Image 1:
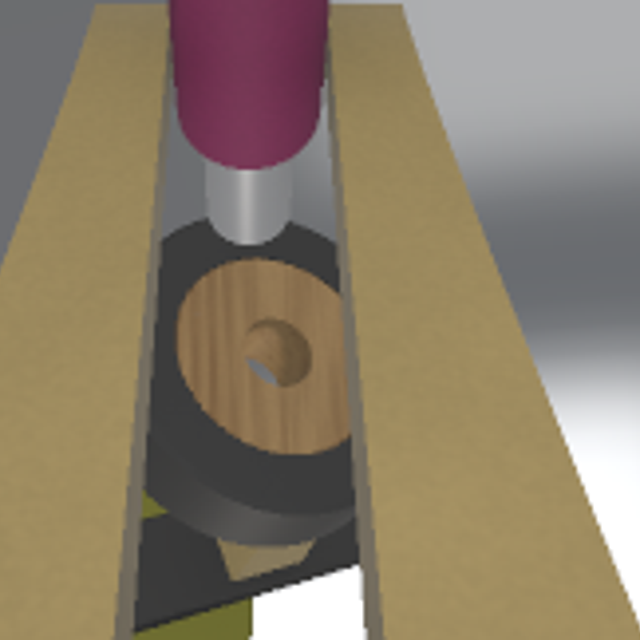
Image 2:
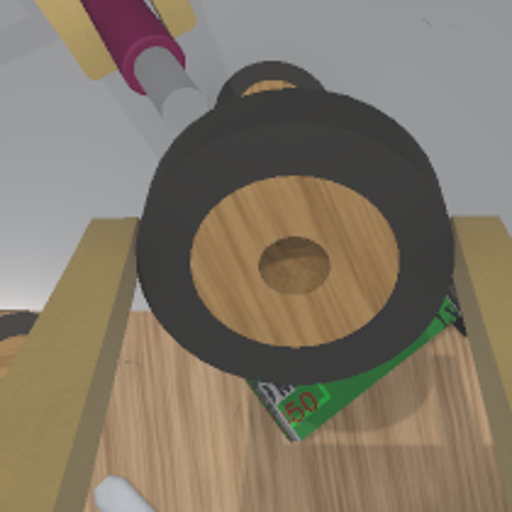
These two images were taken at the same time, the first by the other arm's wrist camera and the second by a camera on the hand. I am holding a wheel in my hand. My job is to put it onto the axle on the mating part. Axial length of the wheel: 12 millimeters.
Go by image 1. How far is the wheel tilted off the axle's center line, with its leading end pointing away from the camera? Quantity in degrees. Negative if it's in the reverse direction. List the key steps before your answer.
Leading end at (277, 352)
10 mm back along its center line: (252, 385)
If it were straight, that would be at (276, 376)
The difference has a component of 11.1 px toward the camera
At about 6.94 px/mm, that's 11.1 / 6.94 = 1.6 mm
Its back end leans asin(1.6 / 10) = 9° that way, so its leading end points away from the camera
Final answer: 9

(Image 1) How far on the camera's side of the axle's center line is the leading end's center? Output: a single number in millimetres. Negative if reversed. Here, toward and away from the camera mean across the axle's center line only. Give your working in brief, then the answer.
Image 1: leading end at (277, 352), axle at (248, 206)
Image 2: leading end at (294, 221), axle at (184, 109)
Let g be the gap along the axis, d the offset away from image 1's camera, and s the offset to the right in image 1
s ≈ 3.9 mm
In image 1 it looks 19.5 mm out along the axis: 0.42 g - 0.9 d + 0.03 s = 19.5
In image 2 it looks 23.0 mm out along the axis: 0.49 g + 0.87 d + 0.08 s = 23.0
Solving: g = 46.2 mm, d = 0.0 mm
Final answer: 0.0

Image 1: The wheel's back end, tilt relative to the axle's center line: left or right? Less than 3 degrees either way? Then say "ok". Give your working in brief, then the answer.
Leading end at (277, 352)
10 mm back along its center line: (252, 385)
If it were straight, that would be at (276, 376)
The difference has a component of 24.5 px left
At about 7.13 px/mm, that's 24.5 / 7.13 = 3.4 mm
Its back end leans asin(3.4 / 10) = 20° that way, so its leading end points right
Final answer: left
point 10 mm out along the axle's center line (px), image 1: (248, 244)
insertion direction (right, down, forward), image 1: [0.00, -0.53, -0.85]
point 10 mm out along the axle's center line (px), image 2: (200, 132)
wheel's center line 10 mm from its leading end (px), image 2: (294, 259)
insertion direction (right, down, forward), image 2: [-0.36, -0.50, 0.79]
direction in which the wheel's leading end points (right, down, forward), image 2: [0.02, -0.53, 0.85]
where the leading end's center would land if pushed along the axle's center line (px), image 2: (202, 99)
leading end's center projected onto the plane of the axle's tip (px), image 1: (285, 206)

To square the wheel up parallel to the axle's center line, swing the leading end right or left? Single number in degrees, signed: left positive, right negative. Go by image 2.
22
